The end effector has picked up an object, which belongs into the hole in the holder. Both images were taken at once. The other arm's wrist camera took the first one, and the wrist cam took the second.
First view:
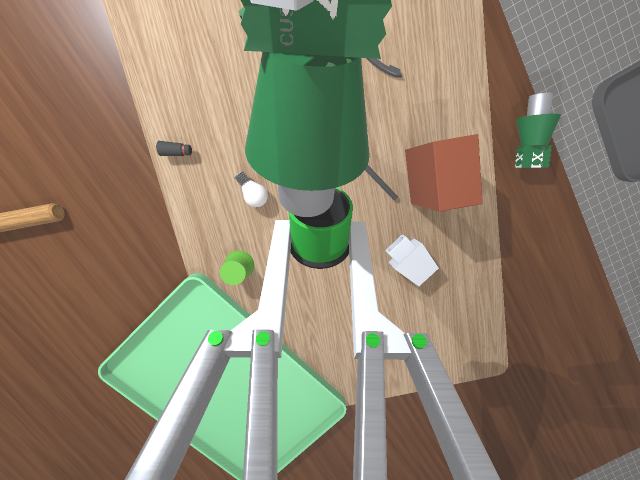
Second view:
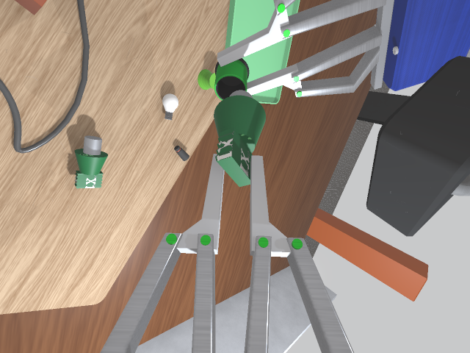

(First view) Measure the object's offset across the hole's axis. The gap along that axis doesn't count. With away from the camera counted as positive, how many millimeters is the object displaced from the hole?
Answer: -6.6 mm

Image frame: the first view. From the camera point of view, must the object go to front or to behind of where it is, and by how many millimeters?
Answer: To behind, 6.6 mm

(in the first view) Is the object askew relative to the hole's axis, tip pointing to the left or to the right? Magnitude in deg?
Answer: left, 4°

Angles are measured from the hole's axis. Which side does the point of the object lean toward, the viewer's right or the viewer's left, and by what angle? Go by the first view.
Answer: The viewer's left, 4°

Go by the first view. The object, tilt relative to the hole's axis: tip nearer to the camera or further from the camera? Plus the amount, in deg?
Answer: further, 1°
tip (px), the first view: [306, 197]
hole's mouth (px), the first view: [320, 205]
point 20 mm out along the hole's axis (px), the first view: [321, 162]
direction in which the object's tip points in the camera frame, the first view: [-0.08, 0.61, 0.78]
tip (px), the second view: [240, 100]
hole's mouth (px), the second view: [230, 89]
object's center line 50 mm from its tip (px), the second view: [237, 150]
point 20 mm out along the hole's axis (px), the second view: [229, 107]
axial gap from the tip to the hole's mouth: 10.2 mm
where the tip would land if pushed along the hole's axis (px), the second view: [241, 92]
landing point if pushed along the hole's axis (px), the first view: [306, 217]
